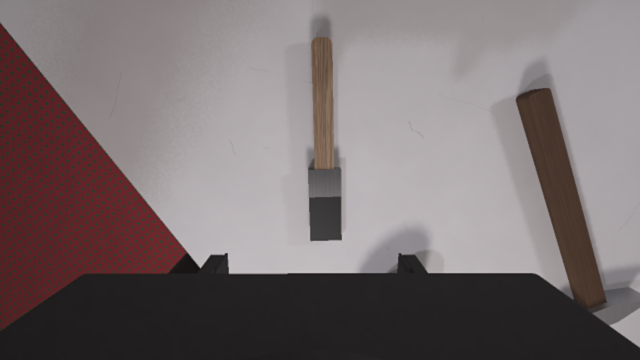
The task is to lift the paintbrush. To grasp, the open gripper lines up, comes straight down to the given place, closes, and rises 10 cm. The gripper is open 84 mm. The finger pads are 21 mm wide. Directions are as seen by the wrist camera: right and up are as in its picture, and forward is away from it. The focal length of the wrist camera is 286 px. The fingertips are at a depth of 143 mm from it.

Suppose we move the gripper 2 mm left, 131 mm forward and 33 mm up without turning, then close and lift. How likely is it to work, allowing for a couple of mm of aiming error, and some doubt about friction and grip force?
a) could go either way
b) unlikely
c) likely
c

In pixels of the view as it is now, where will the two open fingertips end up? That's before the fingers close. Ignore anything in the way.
(270, 193) and (357, 193)
